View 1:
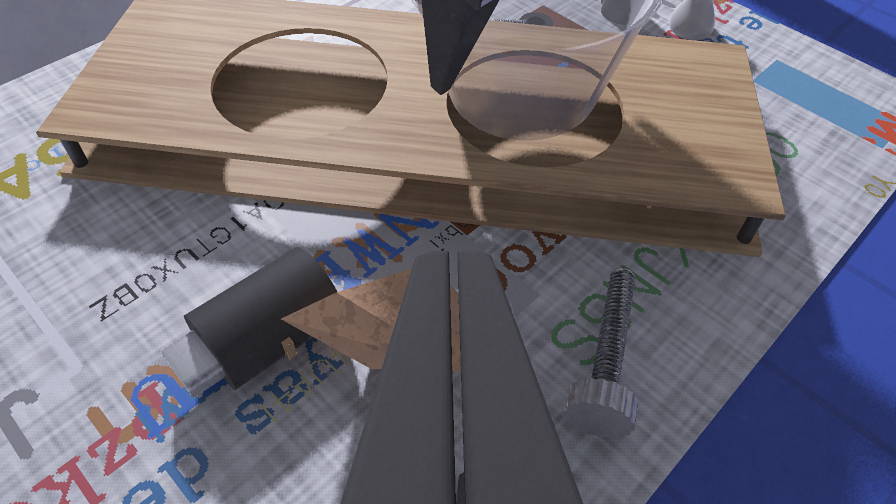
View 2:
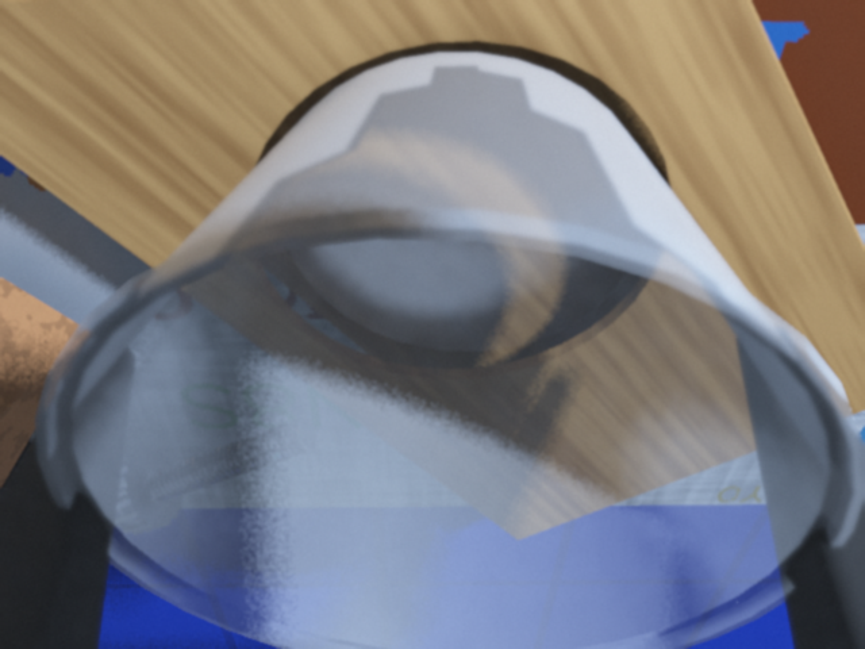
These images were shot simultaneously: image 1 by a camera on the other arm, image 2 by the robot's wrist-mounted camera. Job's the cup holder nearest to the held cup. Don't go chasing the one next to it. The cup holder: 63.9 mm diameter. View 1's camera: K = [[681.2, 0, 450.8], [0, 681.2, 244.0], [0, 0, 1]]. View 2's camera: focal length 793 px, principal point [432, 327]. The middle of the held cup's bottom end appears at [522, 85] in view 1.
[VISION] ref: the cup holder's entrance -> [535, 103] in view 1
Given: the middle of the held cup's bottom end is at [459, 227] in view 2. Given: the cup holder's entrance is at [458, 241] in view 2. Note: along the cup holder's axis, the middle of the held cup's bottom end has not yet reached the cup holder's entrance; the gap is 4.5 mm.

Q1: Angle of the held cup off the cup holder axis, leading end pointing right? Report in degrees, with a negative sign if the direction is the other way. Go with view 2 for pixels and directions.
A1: +5

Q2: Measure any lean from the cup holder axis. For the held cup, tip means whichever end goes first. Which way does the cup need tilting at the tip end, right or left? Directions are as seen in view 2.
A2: Left

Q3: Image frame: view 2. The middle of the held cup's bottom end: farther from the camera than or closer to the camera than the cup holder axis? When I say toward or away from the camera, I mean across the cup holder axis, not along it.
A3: closer

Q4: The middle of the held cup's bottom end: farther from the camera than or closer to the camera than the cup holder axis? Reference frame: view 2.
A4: closer

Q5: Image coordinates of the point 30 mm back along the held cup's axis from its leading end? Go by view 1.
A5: [529, 15]

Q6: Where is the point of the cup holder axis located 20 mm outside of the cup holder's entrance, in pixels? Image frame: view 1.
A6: [542, 57]

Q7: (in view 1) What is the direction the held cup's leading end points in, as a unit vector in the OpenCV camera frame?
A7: [0.01, 0.56, 0.83]

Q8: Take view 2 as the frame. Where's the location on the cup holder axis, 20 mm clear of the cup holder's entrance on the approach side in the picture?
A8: [464, 336]

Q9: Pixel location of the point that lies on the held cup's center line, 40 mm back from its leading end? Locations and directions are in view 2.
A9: [444, 463]

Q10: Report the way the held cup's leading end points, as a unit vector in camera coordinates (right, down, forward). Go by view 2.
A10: [0.06, -0.72, 0.69]

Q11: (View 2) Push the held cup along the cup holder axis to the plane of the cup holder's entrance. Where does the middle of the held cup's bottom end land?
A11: [458, 207]

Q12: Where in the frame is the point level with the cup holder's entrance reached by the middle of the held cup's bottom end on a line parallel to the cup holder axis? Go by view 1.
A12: [521, 95]

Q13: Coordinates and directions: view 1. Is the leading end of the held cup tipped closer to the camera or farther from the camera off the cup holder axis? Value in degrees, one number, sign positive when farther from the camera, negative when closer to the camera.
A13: +4

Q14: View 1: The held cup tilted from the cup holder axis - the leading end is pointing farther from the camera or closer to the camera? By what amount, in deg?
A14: farther, 4 degrees
